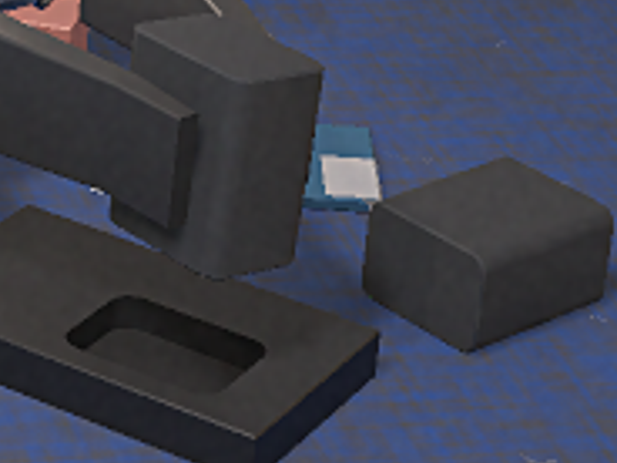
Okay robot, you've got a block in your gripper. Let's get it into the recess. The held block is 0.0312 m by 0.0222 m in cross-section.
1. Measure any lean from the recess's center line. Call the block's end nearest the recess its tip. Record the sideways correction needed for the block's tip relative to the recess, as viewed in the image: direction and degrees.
Right, 3.1°

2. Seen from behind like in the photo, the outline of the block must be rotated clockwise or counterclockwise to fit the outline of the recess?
counterclockwise

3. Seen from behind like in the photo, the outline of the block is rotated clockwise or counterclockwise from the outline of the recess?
clockwise

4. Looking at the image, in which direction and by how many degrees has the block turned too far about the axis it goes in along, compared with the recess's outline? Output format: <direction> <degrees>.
clockwise 19.4

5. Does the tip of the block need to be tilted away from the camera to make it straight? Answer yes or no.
yes

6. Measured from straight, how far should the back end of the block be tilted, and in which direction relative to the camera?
5.4°, toward the camera

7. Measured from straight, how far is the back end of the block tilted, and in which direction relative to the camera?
5.4°, away from the camera

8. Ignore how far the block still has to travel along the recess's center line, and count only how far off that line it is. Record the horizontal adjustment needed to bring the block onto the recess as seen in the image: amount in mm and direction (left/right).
4.5 mm left

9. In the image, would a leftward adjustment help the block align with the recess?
Yes

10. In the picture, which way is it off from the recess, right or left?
right

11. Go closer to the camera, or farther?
Farther.

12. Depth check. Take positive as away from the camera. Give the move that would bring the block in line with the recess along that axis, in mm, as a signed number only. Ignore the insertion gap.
+2.4
